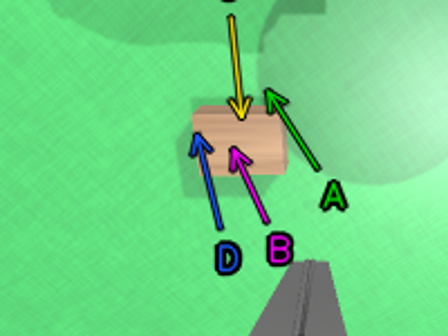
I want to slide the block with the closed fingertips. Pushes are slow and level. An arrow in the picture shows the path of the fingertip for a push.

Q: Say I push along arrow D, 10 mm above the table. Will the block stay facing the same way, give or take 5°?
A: No.
